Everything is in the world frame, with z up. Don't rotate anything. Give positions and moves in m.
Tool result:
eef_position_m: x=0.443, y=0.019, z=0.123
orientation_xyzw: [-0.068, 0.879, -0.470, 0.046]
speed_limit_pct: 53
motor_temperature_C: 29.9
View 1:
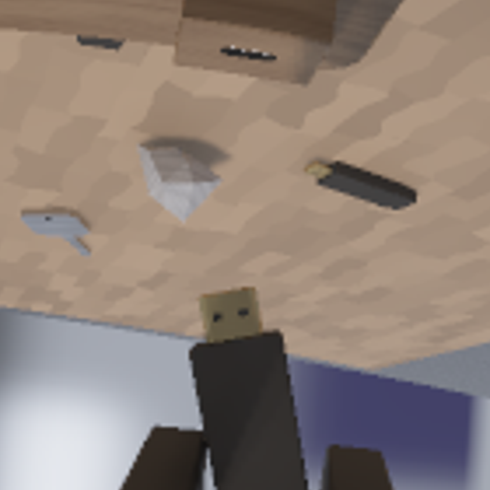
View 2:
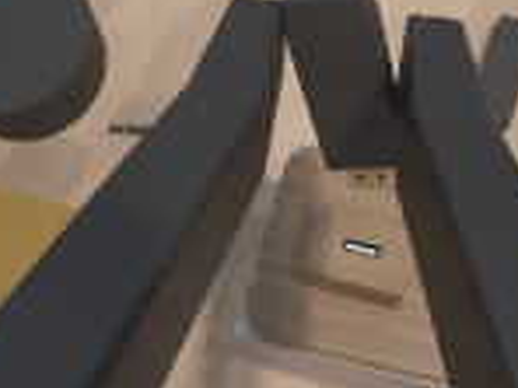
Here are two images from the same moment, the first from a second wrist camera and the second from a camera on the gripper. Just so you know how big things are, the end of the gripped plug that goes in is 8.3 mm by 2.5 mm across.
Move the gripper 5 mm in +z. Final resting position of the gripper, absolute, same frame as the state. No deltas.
x=0.443, y=0.019, z=0.128
